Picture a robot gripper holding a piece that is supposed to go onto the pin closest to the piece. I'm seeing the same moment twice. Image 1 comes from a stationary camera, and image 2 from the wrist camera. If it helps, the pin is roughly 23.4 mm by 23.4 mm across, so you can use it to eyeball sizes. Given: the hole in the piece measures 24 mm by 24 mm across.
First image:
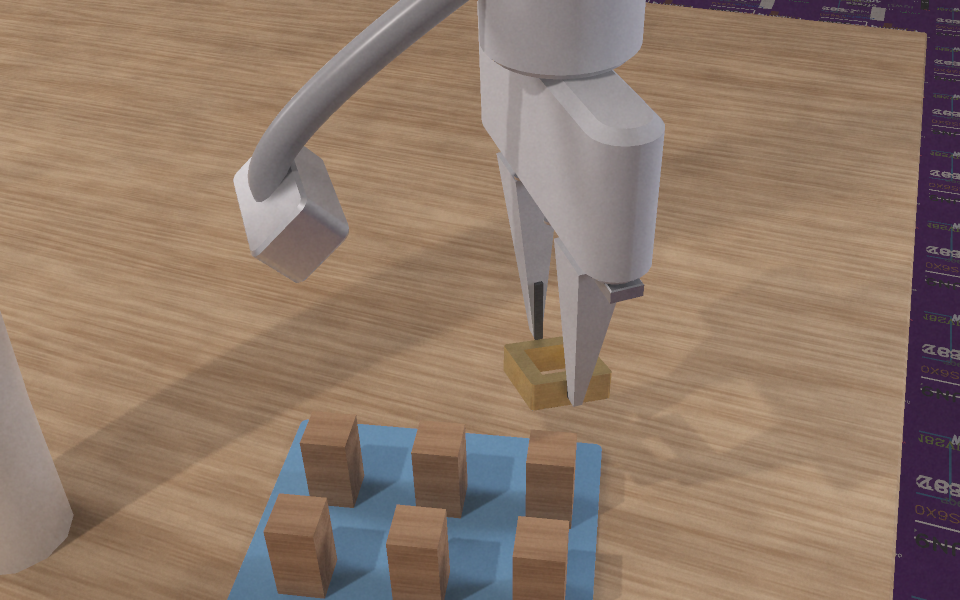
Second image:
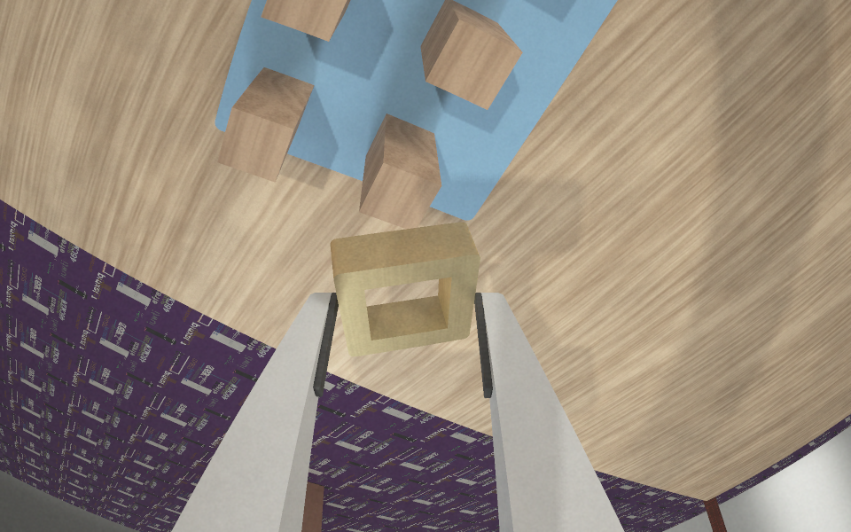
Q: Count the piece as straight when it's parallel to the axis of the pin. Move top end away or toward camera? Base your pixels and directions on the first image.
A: toward
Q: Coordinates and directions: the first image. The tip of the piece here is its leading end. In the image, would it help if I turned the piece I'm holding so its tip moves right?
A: Yes
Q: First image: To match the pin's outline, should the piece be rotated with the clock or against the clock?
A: with
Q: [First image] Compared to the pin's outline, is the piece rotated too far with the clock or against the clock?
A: against
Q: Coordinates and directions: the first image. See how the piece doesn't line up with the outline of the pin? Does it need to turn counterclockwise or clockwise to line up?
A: clockwise
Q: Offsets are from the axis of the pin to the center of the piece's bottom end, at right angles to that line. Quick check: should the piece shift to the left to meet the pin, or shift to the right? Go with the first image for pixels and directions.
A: It should shift to the left.
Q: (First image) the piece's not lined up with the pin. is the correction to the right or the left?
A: to the left
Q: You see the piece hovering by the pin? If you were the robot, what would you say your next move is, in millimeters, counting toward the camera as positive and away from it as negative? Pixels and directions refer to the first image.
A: +1 mm
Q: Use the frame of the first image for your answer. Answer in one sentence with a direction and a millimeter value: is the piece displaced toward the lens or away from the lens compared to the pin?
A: It is displaced 1 mm away from the lens.
